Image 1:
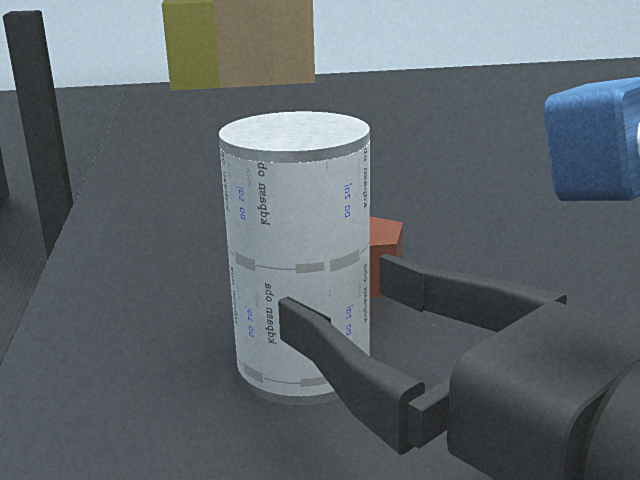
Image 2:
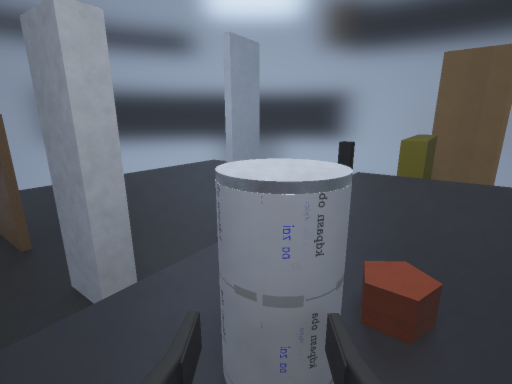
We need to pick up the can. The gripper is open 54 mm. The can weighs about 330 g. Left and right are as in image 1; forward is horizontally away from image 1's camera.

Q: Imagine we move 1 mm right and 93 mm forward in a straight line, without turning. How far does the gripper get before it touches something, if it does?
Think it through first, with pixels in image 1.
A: Path of the gripper's tip: (336, 294) to (334, 216)
Height above the table: 57 mm to 57 mm
After 18 mm, a finger hits the can at (289, 277).
Answer: About 18 mm
